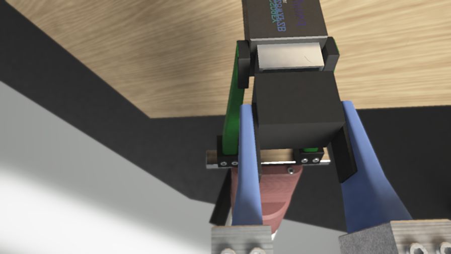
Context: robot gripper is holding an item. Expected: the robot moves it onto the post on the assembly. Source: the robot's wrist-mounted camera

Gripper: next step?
It's lined up and straight, so guide it straight on.
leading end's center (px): (288, 89)
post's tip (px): (287, 81)
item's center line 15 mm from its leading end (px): (292, 118)
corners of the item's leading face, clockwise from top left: (254, 73), (333, 70), (316, 102), (251, 104)
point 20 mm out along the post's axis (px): (293, 119)
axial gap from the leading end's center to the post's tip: 4 mm
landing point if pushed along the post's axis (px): (287, 81)
